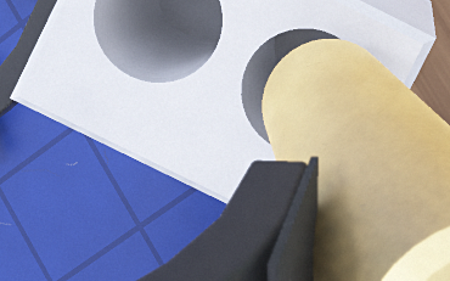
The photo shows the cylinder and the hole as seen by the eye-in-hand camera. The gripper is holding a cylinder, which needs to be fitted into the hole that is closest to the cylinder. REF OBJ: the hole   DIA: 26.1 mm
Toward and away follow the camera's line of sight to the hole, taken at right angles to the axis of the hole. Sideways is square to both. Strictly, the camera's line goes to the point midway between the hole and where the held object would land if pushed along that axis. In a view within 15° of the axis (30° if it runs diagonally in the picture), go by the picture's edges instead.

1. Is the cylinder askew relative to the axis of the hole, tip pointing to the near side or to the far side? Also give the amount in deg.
7 degrees to the far side
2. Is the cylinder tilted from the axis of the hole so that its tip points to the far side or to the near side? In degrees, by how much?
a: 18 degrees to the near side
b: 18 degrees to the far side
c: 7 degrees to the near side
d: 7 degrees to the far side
d
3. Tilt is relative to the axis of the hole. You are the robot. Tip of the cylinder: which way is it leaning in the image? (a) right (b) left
b
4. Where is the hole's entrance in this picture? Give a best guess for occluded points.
(305, 91)
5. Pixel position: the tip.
(326, 101)
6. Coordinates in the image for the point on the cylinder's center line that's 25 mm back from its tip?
(347, 134)
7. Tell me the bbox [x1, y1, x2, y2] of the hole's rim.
[241, 28, 369, 154]
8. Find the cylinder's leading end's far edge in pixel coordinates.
(307, 152)
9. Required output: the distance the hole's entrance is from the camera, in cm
18.9 cm
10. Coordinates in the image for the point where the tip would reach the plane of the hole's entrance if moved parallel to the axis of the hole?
(328, 94)
